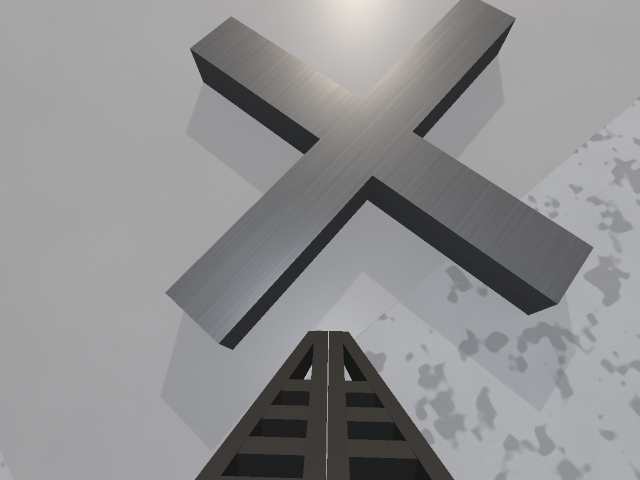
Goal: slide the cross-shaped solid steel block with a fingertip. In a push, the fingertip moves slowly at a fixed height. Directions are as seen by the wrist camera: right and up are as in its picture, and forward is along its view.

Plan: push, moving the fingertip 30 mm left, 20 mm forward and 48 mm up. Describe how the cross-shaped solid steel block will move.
It slides, and turns clockwise by about 30° (seen from above).

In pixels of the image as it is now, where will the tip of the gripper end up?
[230, 166]
